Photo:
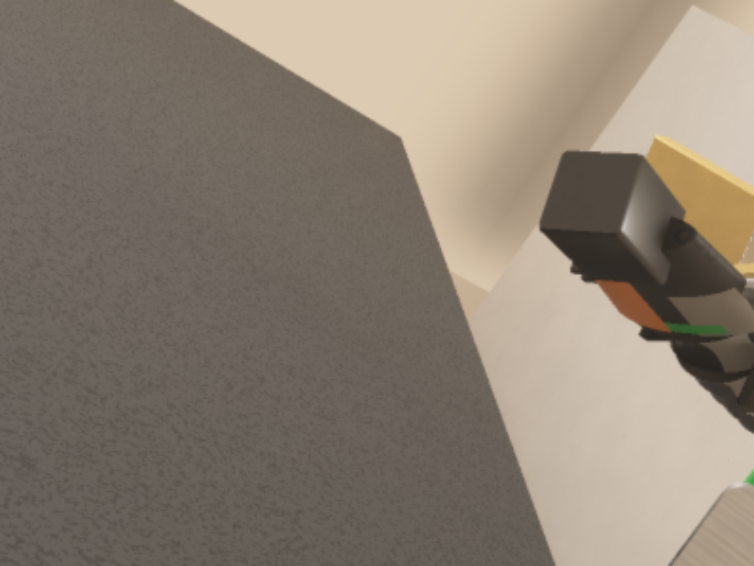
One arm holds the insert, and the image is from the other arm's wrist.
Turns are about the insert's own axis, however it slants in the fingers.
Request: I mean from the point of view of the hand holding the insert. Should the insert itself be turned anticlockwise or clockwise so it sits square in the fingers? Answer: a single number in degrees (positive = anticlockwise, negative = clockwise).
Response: 25.4
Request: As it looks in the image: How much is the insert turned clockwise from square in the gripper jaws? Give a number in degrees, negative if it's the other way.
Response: -25.4
